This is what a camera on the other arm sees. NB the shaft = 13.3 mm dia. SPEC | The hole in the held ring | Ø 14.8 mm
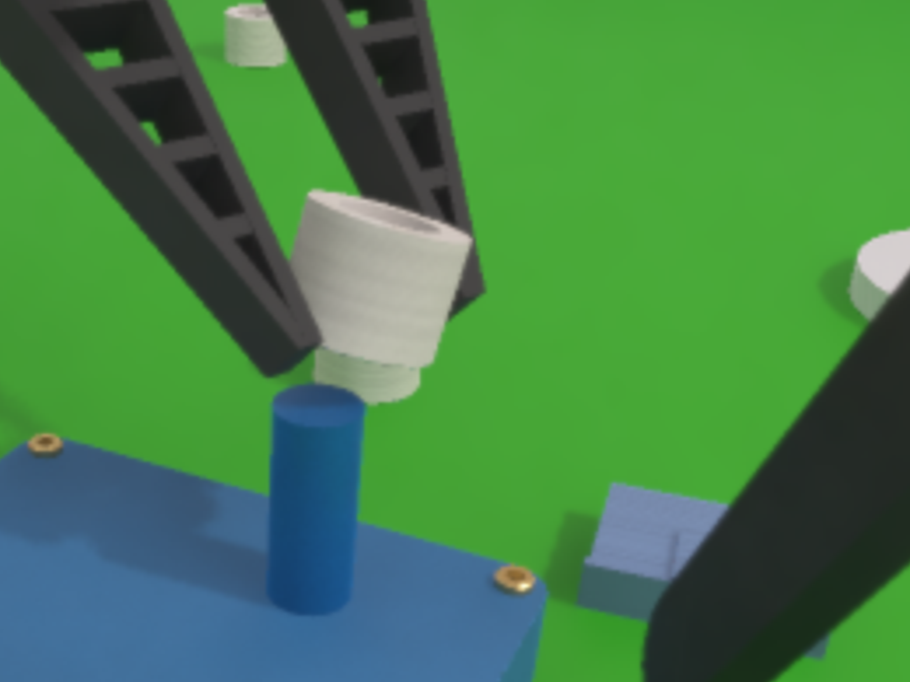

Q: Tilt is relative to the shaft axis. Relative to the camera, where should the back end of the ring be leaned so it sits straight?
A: Toward the camera
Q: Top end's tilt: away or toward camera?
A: away
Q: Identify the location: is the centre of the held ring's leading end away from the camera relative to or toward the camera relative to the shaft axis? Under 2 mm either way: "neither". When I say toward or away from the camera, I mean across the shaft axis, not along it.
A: Away
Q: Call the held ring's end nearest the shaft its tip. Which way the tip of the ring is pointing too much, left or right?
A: It points too much to the left.
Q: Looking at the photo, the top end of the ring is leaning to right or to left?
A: right
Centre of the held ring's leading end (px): (353, 339)
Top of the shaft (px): (318, 404)
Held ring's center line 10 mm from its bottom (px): (373, 271)
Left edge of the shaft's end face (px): (272, 402)
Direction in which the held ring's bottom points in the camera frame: [-0.26, 0.90, 0.35]
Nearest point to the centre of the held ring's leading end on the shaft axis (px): (320, 360)
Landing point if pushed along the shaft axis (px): (350, 382)
